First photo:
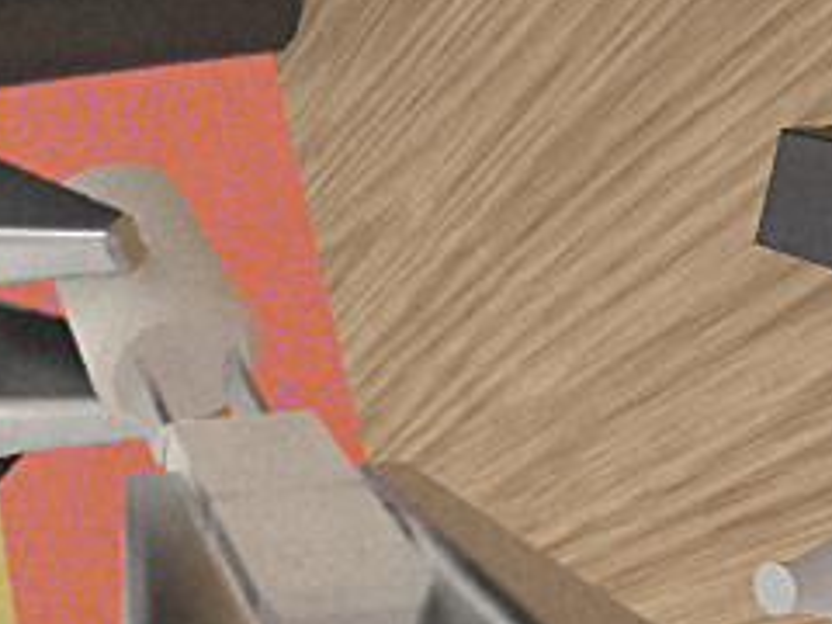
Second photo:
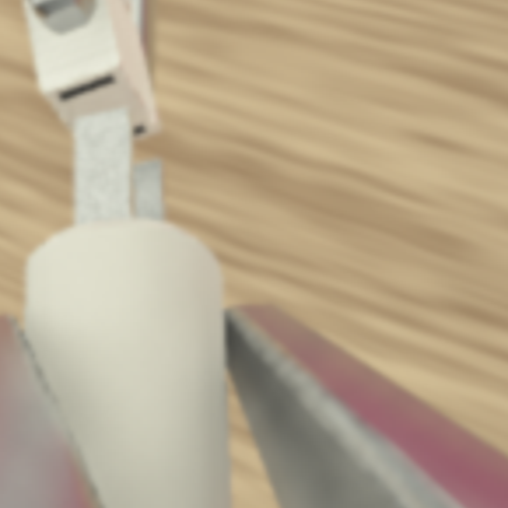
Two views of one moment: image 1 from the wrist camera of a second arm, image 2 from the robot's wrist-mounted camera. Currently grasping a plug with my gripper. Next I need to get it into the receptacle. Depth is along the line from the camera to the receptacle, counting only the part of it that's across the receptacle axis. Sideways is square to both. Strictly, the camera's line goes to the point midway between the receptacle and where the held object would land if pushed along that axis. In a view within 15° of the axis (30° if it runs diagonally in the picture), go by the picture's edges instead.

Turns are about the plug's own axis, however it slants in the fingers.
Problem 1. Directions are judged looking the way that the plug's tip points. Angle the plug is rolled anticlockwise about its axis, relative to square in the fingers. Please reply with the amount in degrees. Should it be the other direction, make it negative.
29
